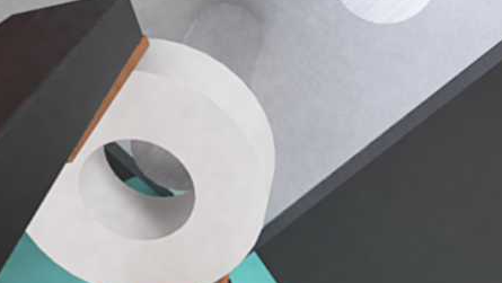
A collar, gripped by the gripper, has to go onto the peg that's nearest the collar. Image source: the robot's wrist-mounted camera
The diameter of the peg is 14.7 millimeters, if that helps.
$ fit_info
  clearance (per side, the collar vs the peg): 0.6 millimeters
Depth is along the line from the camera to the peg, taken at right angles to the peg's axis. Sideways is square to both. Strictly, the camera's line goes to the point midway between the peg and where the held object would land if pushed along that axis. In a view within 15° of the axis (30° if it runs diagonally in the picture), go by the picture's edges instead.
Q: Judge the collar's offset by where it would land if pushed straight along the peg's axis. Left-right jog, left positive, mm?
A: -3 mm

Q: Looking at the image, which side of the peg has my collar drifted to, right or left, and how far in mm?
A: Left, 3 mm
